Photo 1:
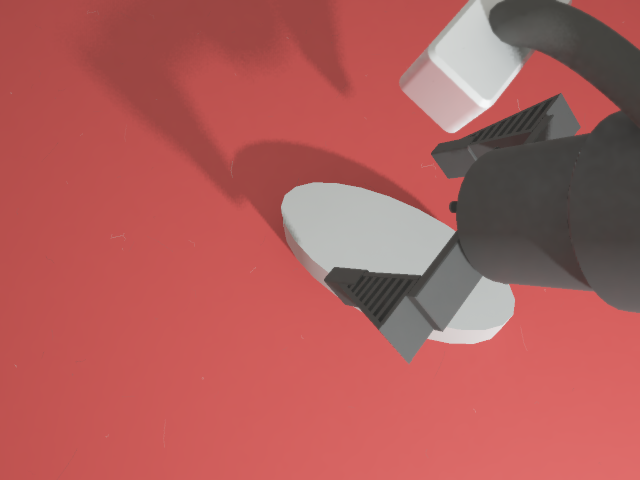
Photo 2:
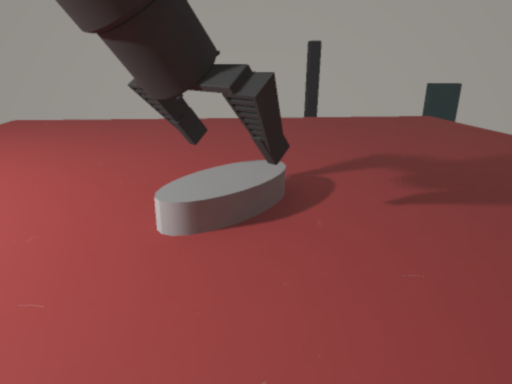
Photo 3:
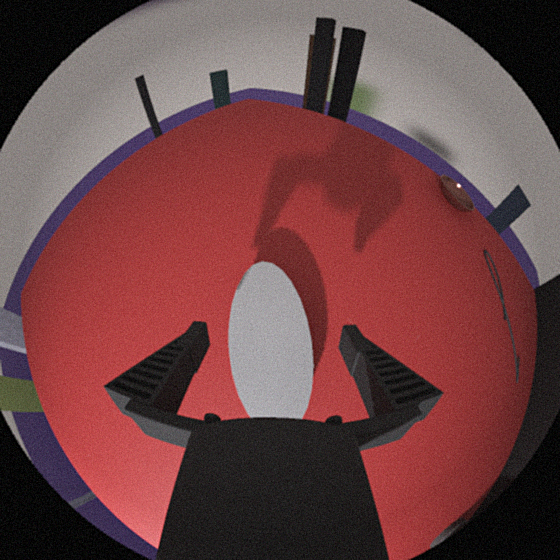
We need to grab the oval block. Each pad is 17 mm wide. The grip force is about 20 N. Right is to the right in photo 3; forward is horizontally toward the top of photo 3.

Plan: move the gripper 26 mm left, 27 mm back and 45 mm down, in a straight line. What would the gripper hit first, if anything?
The oval block

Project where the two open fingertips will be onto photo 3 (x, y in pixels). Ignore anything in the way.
[196, 366] and [294, 373]

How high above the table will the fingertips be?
9 mm

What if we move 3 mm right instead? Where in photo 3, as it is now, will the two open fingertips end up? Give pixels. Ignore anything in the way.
[213, 334] and [344, 336]

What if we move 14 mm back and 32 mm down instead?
[220, 355] and [328, 357]

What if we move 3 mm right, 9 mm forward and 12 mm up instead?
[208, 318] and [350, 320]

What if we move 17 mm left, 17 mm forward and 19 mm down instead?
[198, 313] and [310, 317]
